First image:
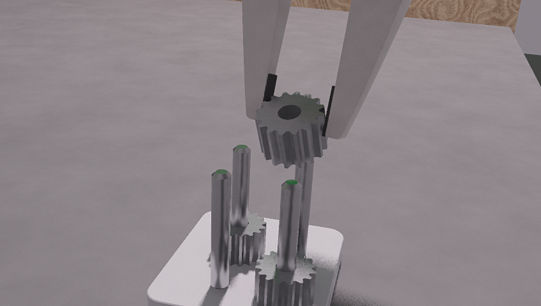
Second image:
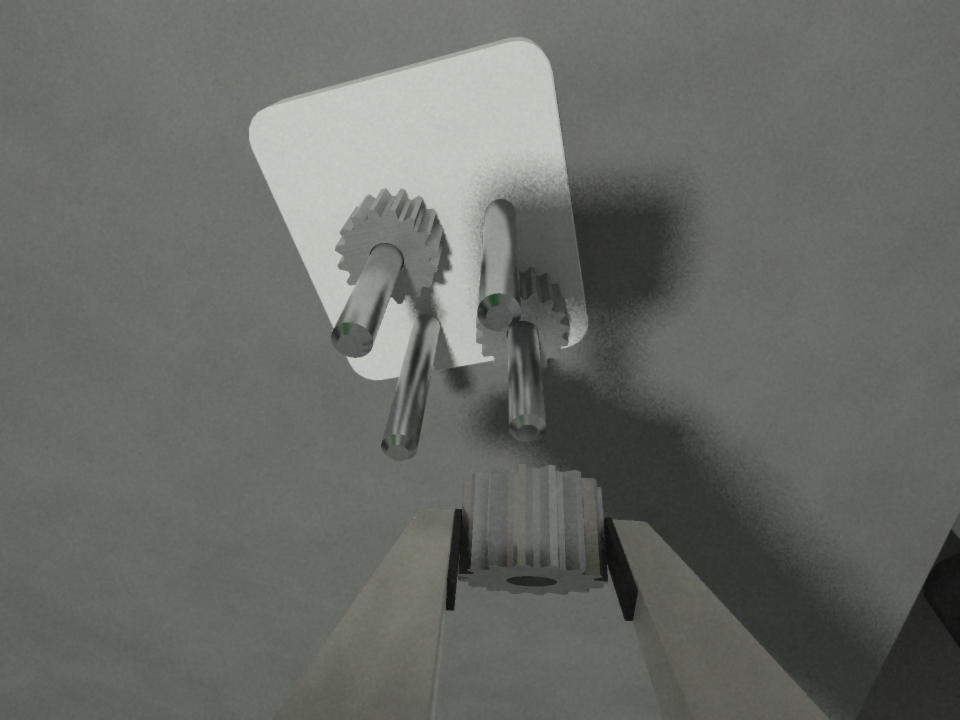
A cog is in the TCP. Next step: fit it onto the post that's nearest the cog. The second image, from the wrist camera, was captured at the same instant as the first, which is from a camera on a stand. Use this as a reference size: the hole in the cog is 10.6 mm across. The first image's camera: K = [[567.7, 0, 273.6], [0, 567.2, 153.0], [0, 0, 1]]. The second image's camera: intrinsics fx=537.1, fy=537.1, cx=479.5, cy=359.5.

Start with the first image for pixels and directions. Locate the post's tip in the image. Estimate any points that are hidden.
(291, 182)
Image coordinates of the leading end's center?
(294, 145)
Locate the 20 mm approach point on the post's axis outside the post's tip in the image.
(294, 143)
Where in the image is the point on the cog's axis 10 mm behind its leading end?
(291, 128)
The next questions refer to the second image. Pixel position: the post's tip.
(528, 433)
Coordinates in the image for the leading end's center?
(531, 490)
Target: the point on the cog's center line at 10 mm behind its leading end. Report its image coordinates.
(531, 534)
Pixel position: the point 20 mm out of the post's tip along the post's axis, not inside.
(531, 493)
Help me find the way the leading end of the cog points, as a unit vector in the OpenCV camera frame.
[0.05, -0.84, 0.54]
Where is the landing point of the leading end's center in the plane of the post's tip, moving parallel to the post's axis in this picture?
(528, 433)
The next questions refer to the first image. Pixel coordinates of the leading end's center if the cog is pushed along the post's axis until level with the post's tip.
(291, 182)
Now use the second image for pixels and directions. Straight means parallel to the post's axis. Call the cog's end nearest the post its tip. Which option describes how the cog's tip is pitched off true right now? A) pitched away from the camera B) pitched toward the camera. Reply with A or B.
B
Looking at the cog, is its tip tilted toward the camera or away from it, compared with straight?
toward
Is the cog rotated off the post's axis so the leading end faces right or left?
right
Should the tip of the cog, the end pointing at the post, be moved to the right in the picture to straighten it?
No
